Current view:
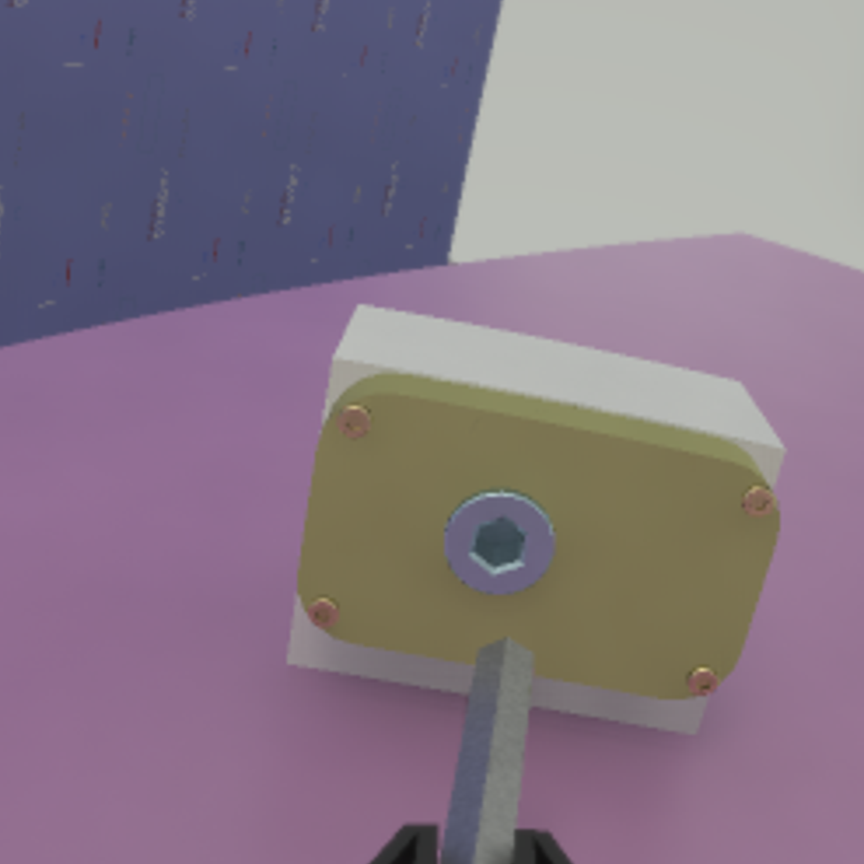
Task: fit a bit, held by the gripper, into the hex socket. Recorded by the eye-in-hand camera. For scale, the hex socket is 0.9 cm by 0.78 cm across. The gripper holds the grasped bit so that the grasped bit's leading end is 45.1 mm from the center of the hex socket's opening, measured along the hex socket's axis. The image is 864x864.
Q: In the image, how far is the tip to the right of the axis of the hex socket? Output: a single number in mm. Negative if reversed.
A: 1
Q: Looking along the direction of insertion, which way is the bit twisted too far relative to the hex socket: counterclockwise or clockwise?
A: counterclockwise
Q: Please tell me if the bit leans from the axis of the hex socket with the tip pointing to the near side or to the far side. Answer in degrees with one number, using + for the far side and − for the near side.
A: -1
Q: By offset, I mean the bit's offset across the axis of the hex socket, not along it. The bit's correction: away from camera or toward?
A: Away from the camera.
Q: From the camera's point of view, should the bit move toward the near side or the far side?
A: Toward the far side.
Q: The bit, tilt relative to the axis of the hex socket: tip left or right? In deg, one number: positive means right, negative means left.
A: 5
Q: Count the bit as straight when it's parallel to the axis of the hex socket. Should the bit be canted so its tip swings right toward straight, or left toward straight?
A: Left
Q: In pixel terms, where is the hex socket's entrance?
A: (499, 545)
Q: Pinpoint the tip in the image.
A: (505, 663)
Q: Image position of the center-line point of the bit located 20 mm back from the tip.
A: (494, 743)
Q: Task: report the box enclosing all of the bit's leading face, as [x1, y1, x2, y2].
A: [481, 640, 530, 686]
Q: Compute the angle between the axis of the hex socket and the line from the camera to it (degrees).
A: 22
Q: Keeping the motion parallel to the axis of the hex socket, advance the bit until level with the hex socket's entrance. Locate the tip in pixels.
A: (502, 537)
